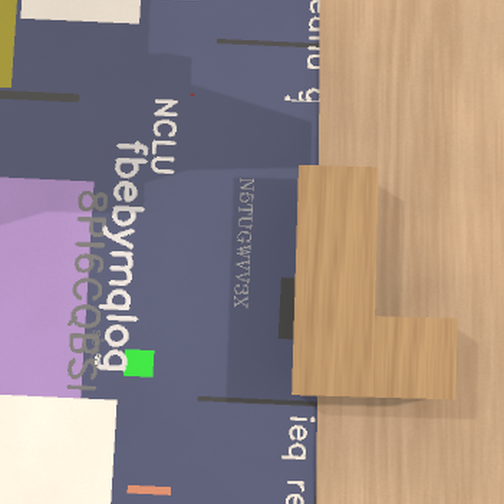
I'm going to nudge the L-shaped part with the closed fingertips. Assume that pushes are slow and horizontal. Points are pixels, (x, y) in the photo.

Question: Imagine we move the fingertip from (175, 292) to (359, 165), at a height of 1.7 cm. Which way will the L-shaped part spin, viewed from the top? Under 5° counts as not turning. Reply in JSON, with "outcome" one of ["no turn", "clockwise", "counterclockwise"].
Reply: {"outcome": "clockwise"}
